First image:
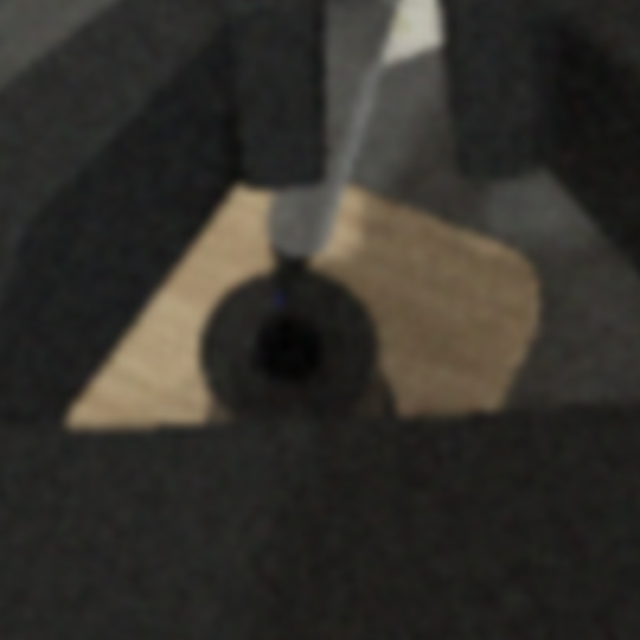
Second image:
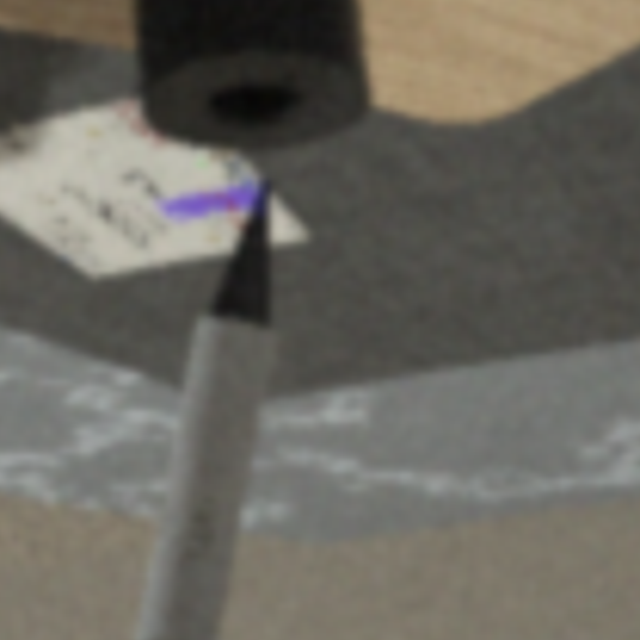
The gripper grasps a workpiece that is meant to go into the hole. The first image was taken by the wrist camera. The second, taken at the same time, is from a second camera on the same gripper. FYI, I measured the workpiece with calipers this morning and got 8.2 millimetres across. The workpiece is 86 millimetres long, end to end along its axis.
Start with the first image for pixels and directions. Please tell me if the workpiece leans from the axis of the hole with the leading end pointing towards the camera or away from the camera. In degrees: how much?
towards, 4 degrees

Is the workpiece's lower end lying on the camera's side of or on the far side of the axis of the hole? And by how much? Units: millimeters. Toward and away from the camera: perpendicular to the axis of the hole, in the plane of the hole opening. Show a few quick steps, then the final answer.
The first image: leading end at (277, 306), hole at (287, 346)
The second image: leading end at (265, 179), hole at (255, 105)
Let g be the gap along the axis, d the offset away from the first image's camera, and s the offset to the right in the first image
s ≈ -0.3 mm
In the first image it looks 5.3 mm out along the axis: 0.46 g + 0.89 d = 5.3
In the second image it looks 7.8 mm out along the axis: 0.9 g + 0.43 d + 0.02 s = 7.8
Solving: g = 7.7 mm, d = 2.0 mm
Answer: far side, 2.0 mm

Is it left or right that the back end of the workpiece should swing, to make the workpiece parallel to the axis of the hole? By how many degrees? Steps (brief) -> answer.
Leading end at (277, 306)
50 mm back along its center line: (350, 32)
If it were straight, that would be at (233, 71)
The difference has a component of 123.5 px right
At about 9.74 px/mm, that's 123.5 / 9.74 = 12.7 mm
Its back end leans asin(12.7 / 50) = 15° that way, so its leading end points left
Answer: left, 15 degrees
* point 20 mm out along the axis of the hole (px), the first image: (273, 272)
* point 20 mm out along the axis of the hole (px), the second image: (269, 285)
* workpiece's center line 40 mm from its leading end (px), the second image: (193, 558)
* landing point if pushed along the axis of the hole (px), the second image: (260, 113)
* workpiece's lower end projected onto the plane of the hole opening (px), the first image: (282, 333)

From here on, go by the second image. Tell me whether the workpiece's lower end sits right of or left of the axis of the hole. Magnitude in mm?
right, 0.5 mm
